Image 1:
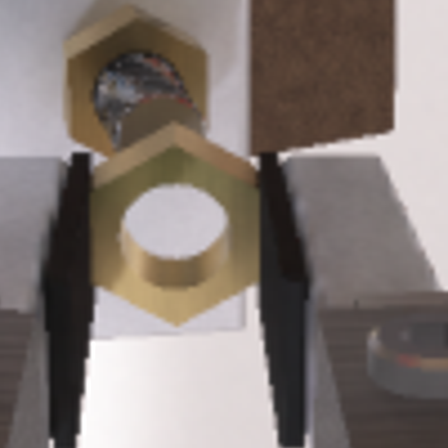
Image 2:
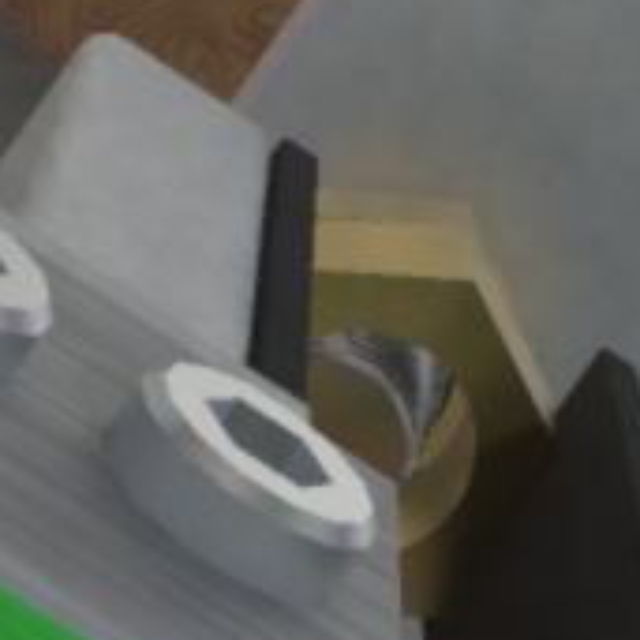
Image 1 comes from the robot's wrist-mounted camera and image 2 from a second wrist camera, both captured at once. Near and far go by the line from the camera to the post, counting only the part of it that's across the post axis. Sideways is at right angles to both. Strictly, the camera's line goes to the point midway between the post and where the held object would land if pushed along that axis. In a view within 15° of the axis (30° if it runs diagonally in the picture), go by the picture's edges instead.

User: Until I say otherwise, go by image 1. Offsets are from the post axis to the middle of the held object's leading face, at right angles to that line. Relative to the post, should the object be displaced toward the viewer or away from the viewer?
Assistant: Toward the viewer
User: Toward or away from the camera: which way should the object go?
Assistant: Toward the camera
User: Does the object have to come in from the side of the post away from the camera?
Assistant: Yes
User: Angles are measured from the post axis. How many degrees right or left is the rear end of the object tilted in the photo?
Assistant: 8° left.
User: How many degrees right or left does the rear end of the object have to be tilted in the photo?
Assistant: 8° right.
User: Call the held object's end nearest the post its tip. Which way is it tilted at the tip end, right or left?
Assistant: right
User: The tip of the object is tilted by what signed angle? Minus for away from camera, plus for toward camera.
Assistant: -4°
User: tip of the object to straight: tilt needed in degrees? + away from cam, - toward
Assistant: -4°
